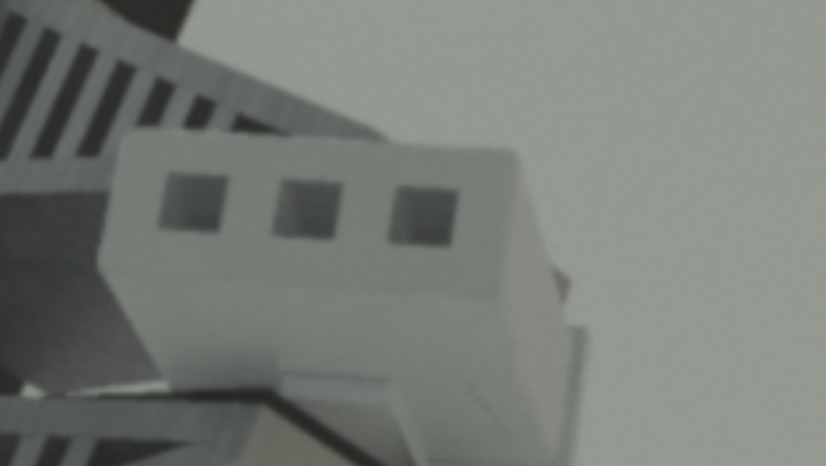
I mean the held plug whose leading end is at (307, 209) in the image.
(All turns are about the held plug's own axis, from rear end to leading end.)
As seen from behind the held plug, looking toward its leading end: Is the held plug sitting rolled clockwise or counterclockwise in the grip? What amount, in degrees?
Clockwise, 12°
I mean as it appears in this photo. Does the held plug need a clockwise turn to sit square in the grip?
Yes
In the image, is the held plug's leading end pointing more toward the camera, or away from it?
Toward
